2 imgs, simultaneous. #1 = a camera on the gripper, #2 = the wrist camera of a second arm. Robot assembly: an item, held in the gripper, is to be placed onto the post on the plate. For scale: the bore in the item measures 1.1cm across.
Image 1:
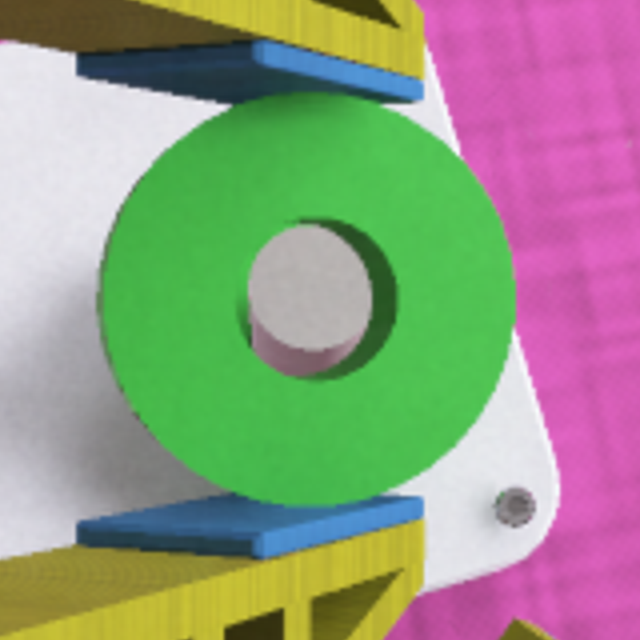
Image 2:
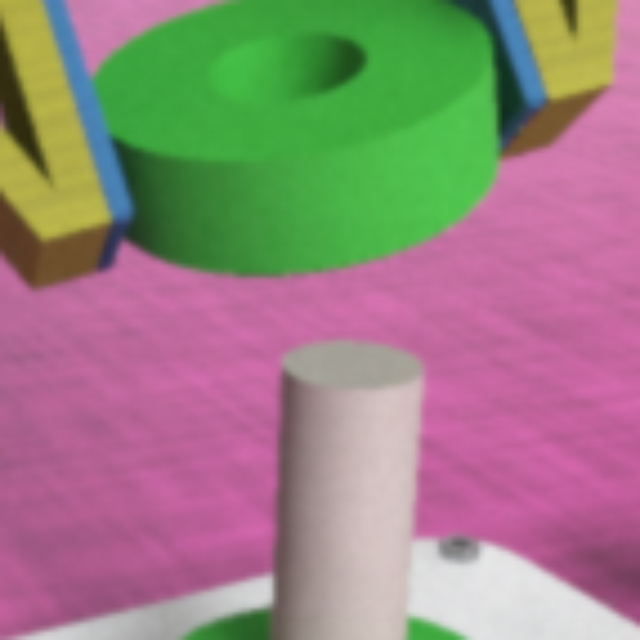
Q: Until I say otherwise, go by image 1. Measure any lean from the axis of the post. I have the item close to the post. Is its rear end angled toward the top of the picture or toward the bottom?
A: Bottom
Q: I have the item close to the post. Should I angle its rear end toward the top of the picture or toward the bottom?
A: Top
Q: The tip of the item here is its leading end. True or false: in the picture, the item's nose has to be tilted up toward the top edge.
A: False
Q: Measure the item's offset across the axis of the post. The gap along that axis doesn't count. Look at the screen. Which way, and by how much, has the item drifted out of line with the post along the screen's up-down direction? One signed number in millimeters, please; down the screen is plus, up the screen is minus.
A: +4 mm
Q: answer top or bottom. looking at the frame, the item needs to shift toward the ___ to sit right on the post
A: top
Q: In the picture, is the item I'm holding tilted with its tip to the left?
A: Yes
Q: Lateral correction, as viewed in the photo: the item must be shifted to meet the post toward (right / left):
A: Right
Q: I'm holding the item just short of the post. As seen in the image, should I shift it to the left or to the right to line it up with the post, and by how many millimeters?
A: To the right, 1 mm
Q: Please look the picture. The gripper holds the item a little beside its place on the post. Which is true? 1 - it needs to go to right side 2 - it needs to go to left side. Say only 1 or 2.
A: 1
